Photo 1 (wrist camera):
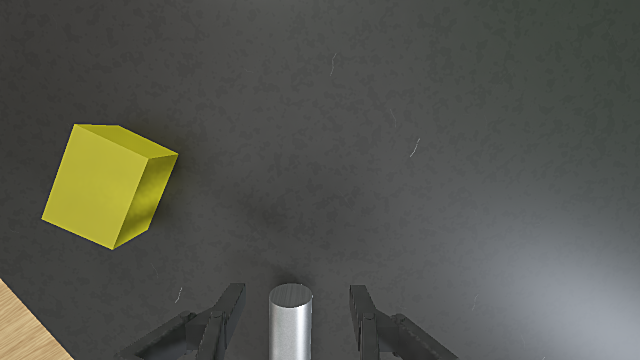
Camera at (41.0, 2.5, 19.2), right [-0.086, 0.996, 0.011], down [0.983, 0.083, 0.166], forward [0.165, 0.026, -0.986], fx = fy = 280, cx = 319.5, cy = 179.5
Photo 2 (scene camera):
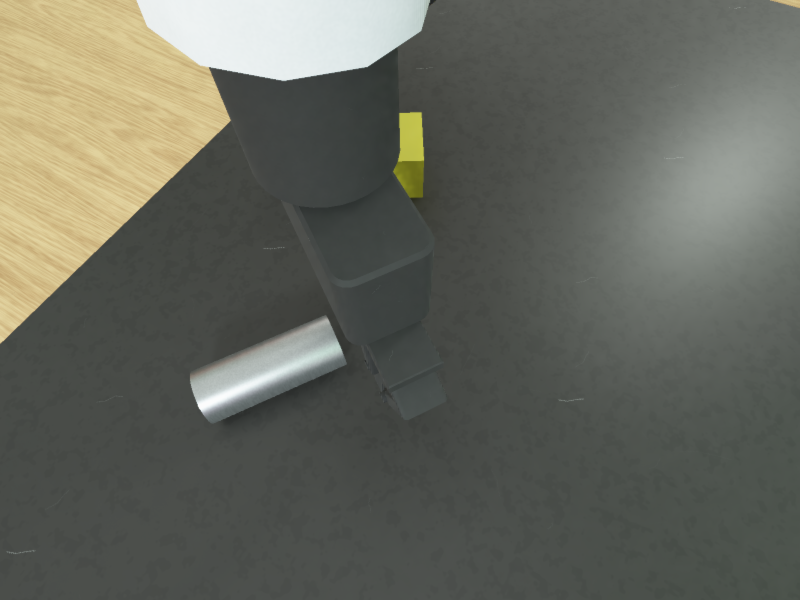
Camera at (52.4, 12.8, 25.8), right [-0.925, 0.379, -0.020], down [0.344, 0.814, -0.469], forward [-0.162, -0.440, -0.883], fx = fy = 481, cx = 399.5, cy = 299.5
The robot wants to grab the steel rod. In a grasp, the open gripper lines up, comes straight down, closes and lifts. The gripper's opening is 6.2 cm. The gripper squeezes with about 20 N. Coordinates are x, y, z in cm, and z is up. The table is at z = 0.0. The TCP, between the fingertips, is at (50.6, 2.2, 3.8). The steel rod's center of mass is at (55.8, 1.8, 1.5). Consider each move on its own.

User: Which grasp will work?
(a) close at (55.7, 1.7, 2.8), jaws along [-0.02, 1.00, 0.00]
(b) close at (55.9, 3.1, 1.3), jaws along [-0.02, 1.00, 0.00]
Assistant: (b)

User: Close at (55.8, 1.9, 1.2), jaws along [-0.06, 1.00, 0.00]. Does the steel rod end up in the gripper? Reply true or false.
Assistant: true

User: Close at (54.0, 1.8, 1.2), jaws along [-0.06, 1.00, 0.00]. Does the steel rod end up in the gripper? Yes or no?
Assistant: Yes

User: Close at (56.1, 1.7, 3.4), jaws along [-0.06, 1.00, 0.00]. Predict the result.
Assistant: The fingers miss it, and close on air.

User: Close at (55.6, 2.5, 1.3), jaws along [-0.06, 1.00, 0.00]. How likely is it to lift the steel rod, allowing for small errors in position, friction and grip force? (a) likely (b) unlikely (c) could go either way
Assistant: a

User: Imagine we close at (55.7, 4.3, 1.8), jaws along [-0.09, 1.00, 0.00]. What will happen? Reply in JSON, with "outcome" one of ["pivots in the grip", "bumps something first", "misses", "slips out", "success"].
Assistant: {"outcome": "bumps something first"}

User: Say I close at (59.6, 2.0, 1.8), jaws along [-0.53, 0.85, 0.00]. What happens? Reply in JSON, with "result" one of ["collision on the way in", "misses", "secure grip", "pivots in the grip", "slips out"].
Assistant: {"result": "slips out"}

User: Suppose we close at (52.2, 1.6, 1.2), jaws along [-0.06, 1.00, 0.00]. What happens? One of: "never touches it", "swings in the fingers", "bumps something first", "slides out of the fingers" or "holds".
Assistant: holds

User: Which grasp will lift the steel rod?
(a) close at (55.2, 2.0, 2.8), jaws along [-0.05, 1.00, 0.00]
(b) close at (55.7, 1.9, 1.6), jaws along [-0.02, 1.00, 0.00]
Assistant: (b)

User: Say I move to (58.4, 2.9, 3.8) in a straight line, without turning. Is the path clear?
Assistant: Yes.
